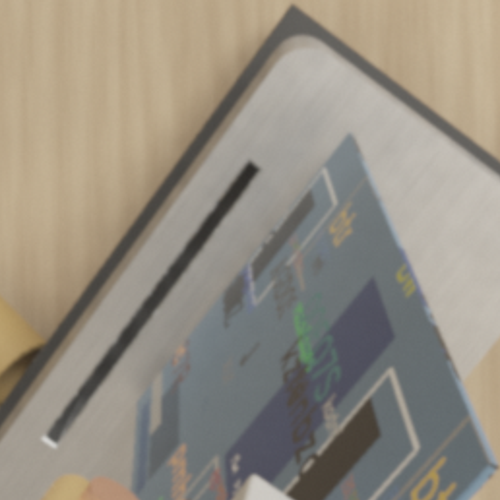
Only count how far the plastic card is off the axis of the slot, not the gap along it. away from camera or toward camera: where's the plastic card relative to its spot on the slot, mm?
toward camera, 10.3 mm
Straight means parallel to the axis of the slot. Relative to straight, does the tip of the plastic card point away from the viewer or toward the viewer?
toward
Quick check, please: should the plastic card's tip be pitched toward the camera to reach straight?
No
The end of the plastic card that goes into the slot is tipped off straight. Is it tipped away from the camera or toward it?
toward
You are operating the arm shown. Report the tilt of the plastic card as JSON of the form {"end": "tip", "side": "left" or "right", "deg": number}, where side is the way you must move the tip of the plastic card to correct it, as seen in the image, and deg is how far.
{"end": "tip", "side": "right", "deg": 7}
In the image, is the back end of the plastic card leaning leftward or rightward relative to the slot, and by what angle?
Rightward, 7°
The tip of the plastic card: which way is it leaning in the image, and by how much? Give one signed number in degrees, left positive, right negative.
7°
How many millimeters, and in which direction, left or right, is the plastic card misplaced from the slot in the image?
12.1 mm, right
